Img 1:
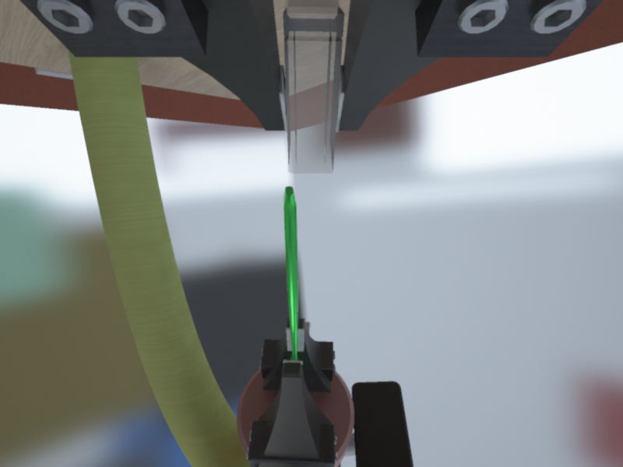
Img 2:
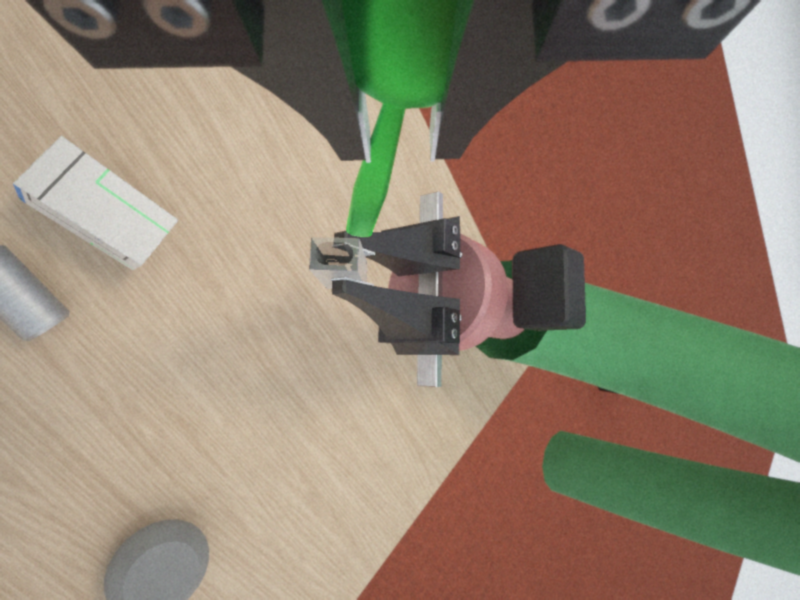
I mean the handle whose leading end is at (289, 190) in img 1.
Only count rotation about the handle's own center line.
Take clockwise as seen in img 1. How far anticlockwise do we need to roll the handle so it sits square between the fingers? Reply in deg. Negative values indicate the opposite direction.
-8
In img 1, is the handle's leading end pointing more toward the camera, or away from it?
toward
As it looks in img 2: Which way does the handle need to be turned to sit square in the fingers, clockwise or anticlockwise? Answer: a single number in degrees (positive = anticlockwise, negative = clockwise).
8
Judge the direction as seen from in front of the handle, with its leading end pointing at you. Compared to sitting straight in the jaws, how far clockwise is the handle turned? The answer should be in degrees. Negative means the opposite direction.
-8
